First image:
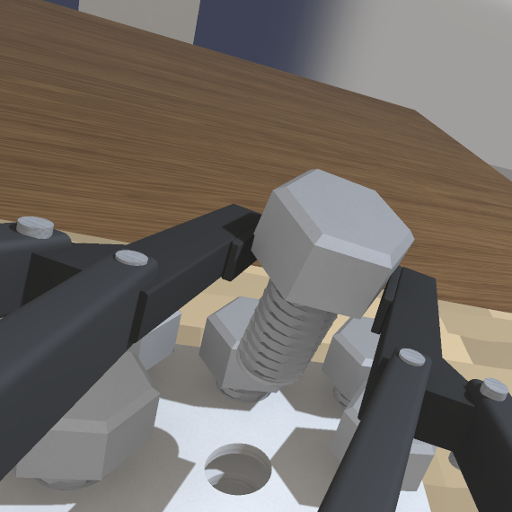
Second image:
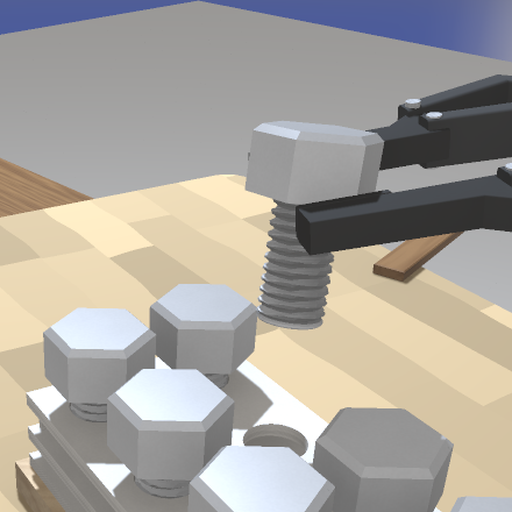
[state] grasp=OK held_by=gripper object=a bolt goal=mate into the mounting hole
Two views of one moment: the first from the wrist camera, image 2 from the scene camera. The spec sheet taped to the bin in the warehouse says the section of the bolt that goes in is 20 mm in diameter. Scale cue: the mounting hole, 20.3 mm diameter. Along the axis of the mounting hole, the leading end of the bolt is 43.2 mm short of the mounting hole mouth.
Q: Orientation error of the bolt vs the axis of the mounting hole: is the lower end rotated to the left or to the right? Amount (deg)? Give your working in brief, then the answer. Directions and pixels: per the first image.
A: Lower end at (270, 360)
50 mm back along its center line: (343, 224)
If it were straight, that would be at (317, 200)
The difference has a component of 31.8 px to the right
At about 4.26 px/mm, that's 31.8 / 4.26 = 7.5 mm
Its top leans asin(7.5 / 50) = 9° that way, so its lower end points to the left
Answer: 9° left

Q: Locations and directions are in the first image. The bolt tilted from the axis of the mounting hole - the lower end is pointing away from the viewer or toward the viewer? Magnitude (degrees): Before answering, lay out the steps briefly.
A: If it were straight, the bolt would be seen about 52° from end-on
It's seen about 44° from end-on
Its top leans 52 - 44 = 8° toward the viewer, so its lower end points away from the viewer
Answer: 8° away
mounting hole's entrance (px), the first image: (238, 467)
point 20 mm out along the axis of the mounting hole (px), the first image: (252, 421)
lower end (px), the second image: (288, 319)
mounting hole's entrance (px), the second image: (275, 441)
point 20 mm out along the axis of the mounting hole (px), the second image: (281, 387)
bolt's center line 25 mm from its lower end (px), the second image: (302, 235)
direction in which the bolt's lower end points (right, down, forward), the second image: [-0.09, 0.94, 0.34]
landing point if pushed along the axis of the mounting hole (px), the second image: (275, 441)
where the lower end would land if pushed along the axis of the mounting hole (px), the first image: (238, 468)
